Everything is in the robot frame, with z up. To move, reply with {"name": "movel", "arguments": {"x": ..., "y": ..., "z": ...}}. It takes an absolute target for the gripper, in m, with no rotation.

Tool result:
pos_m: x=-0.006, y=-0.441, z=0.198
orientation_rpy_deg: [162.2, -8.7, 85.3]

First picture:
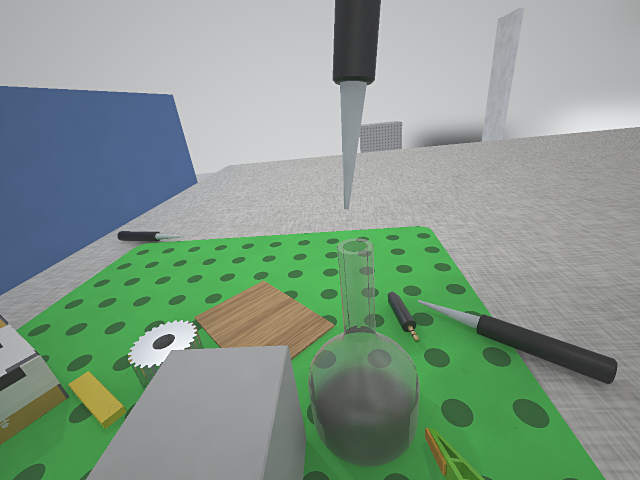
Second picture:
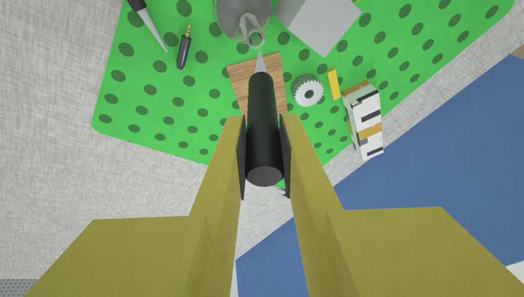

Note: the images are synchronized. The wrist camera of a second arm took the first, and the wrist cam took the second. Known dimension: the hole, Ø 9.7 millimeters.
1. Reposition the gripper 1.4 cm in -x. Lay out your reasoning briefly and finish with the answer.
Now at x=-0.006, y=-0.441, z=0.198
Move by x=-0.014, y=0.000, z=0.000
x: -0.006 - 0.014 = -0.020
y: -0.441 + 0.000 = -0.441
z: 0.198 + 0.000 = 0.198
=> {"name": "movel", "arguments": {"x": -0.020, "y": -0.441, "z": 0.198}}
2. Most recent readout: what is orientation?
[162.2, -8.7, 85.3]
